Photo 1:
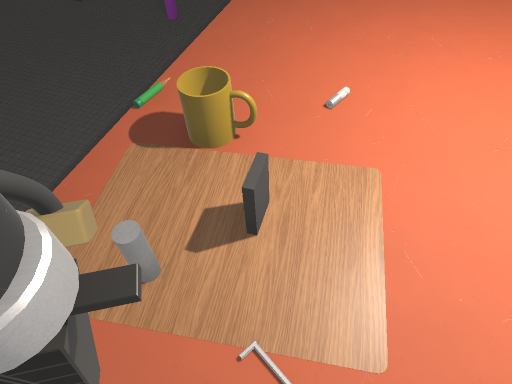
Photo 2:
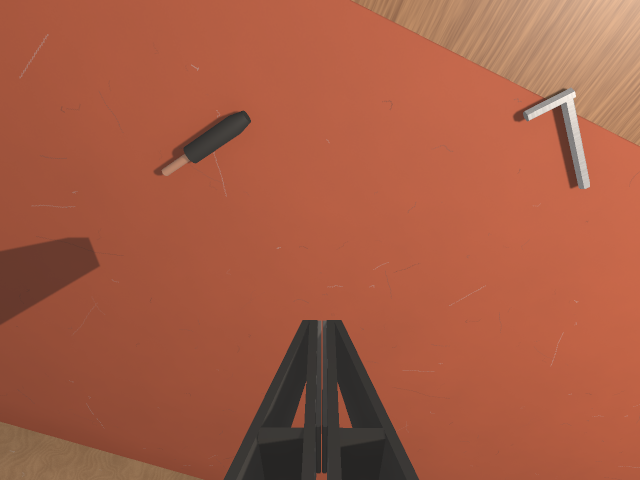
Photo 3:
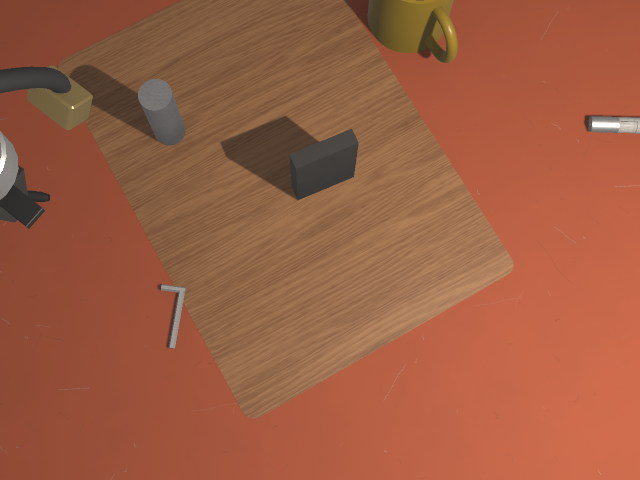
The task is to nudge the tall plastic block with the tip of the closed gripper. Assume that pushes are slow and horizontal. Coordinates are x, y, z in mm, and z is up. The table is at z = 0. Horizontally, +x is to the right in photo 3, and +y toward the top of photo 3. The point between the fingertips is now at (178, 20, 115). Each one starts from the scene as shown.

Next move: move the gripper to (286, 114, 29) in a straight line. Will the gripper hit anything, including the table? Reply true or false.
true

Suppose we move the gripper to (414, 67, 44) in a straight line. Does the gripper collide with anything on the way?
Yes

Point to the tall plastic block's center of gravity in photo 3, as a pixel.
(323, 166)
